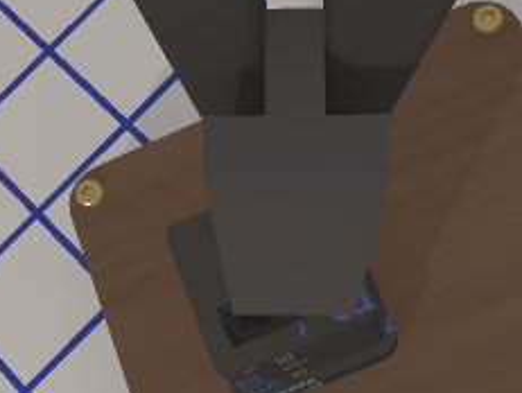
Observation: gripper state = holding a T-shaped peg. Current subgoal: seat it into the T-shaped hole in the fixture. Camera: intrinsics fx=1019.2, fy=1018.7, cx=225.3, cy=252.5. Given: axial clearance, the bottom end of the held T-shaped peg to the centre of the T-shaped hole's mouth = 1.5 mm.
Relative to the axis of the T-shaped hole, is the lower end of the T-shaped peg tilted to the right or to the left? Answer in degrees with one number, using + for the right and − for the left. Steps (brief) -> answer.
Lower end at [293, 256]
50 mm back along its center line: [294, 126]
If it were straight, that would be at [228, 145]
The difference has a component of 65.3 px to the right
At about 8.46 px/mm, that's 65.3 / 8.46 = 7.7 mm
Its top leans asin(7.7 / 50) = 9° that way, so its lower end points to the left
So: -9
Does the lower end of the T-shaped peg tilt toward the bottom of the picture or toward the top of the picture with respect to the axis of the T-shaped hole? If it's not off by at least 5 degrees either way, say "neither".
neither
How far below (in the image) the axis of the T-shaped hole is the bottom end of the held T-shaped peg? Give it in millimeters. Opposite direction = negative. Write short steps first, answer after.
Lower end at [293, 256], T-shaped hole at [267, 269]
Gap along the axis ≈ 1.5 mm
Pushed straight in, it lands at [295, 259]
Its miss has a component of 9.1 px toward the top of the picture
Scale that way ≈ 5.86 px/mm
Offset = 9.1 / 5.86 = 1.6 mm
So: -1.6
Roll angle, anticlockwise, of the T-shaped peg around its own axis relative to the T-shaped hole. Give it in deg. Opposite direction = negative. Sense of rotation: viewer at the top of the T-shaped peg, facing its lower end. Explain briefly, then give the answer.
Across its lower end, its midline runs from [233, 256] to [354, 256]
Matched to the T-shaped hole, that would run from [237, 277] to [349, 236]
So it's rolled about 21° clockwise
So: -21
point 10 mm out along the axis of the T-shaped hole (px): [255, 253]
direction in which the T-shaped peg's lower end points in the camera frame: [0.06, 0.31, 0.95]
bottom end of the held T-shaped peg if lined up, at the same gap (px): [265, 267]
